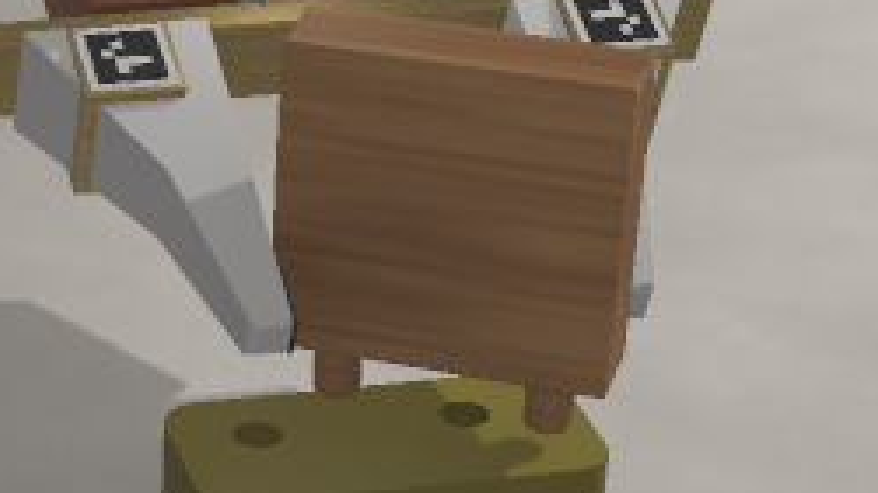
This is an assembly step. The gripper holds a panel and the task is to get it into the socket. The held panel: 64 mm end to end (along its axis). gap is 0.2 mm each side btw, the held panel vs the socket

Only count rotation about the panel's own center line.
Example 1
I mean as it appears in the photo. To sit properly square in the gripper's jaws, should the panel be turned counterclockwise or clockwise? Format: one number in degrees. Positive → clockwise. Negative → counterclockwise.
-31

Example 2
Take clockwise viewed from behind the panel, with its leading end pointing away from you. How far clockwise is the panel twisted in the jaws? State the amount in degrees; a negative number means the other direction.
31

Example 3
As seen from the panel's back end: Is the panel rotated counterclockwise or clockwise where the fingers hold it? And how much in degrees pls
Clockwise, 31°
